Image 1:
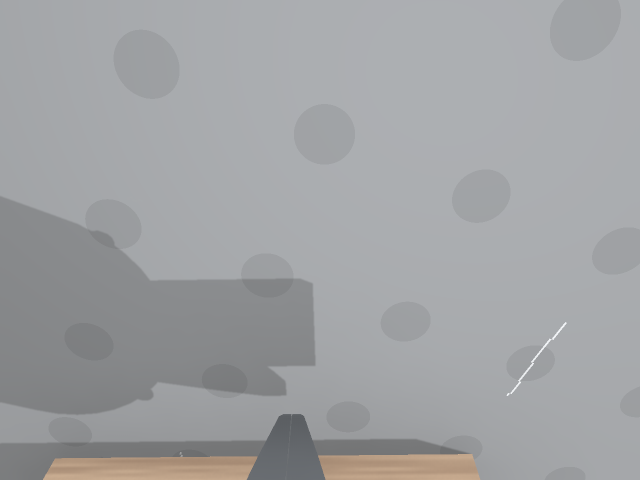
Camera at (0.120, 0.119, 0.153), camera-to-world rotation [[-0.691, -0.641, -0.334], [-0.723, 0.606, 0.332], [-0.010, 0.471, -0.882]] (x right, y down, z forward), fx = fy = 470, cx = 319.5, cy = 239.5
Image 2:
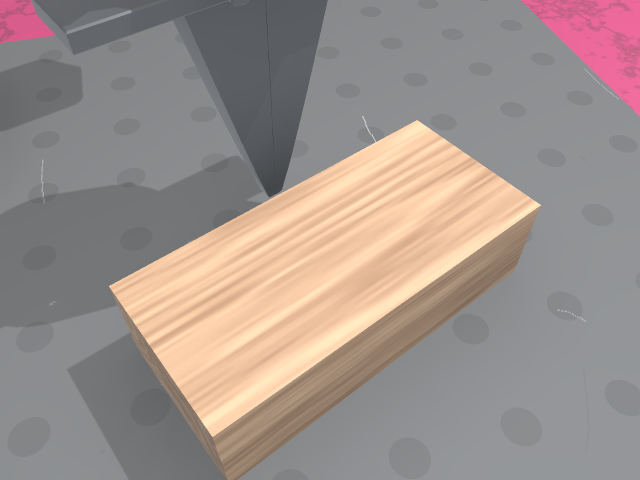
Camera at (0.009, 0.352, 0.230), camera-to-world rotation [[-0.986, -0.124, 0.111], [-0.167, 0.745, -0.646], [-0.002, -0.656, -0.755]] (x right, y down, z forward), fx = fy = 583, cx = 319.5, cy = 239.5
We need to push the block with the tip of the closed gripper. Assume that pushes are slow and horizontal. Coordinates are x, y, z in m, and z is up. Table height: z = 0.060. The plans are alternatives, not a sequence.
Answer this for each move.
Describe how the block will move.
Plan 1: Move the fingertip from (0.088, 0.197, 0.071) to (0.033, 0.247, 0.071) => It slides, and turns counterclockwise by about 15° (seen from above).
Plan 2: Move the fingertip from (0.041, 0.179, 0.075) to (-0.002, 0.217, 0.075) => It slides, and turns clockwise by about 25° (seen from above).
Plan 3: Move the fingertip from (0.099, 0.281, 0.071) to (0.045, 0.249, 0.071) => It slides along with almost no turn.
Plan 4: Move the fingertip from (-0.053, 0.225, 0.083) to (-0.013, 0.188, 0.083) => It slides, and turns counterclockwise by about 25° (seen from above).
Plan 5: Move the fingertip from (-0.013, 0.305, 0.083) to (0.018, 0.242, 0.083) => It slides along with almost no turn.
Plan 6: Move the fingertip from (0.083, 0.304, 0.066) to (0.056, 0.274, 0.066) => It slides along with almost no turn.
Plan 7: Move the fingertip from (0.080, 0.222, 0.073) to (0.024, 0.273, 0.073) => It slides, and turns counterclockwise by about 40° (seen from above).
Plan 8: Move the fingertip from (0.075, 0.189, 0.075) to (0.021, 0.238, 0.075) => It slides along with almost no turn.
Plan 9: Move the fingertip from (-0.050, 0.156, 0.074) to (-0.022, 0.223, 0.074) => It slides, and turns clockwise by about 15° (seen from above).
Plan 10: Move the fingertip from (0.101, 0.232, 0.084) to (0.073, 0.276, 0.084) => It slides, and turns counterclockwise by about 15° (seen from above).
